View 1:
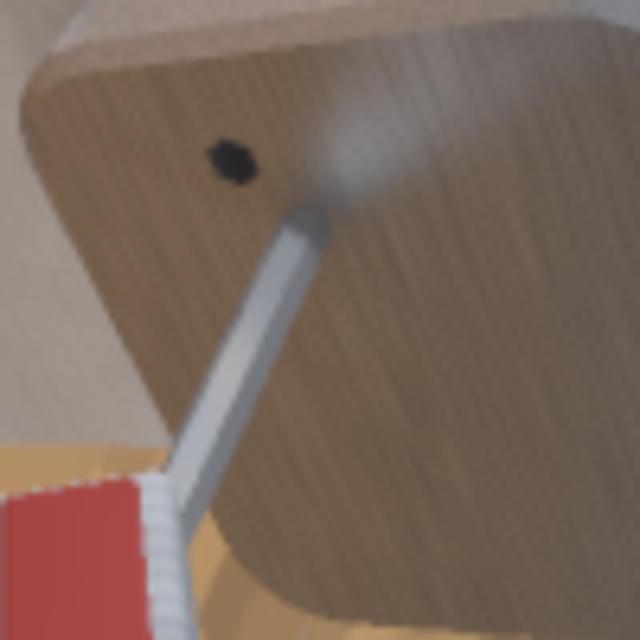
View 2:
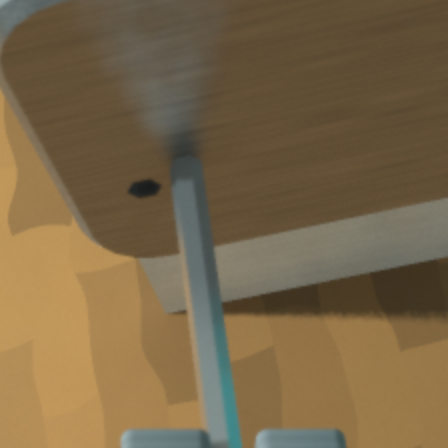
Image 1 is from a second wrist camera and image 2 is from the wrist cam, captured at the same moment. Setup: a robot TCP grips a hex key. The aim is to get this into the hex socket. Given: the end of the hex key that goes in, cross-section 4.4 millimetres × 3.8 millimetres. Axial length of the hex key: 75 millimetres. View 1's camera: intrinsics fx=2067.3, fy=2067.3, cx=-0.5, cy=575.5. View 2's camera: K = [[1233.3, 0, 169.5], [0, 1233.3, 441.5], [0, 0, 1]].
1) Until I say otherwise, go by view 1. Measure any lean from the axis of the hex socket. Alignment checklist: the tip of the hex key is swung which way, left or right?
left
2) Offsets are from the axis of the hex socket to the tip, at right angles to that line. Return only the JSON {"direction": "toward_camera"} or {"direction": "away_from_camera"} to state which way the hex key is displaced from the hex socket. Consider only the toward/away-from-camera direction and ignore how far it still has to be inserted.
{"direction": "away_from_camera"}
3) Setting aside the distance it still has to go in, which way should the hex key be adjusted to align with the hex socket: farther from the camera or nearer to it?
Nearer
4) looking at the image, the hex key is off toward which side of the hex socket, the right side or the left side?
the right side
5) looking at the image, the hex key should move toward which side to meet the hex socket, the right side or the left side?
the left side
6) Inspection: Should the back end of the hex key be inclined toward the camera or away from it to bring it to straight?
The back end should be inclined 6° away from the camera.
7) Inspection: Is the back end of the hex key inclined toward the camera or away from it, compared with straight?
The back end is inclined 6° toward the camera.
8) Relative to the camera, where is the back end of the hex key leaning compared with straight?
Toward the camera
